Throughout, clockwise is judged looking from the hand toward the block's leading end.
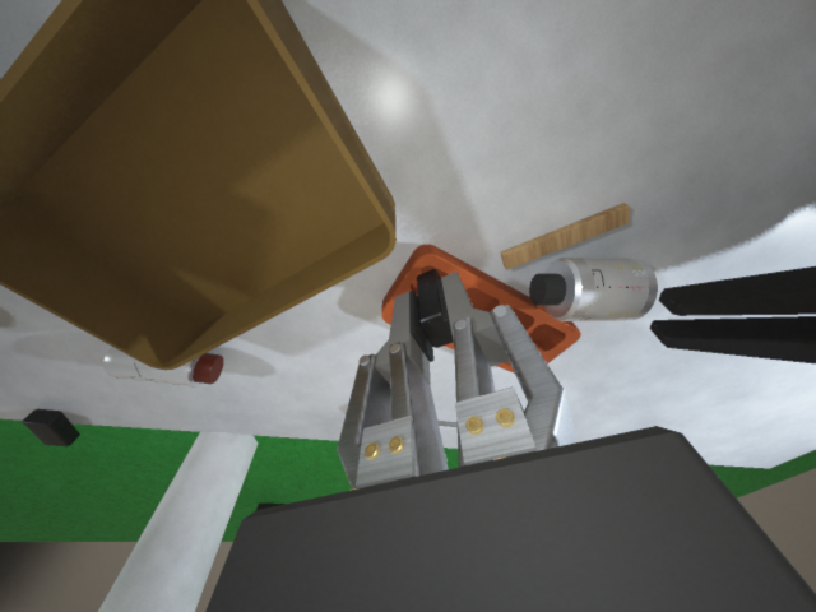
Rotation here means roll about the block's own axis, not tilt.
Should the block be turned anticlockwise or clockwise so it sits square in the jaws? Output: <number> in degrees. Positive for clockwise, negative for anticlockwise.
0.0
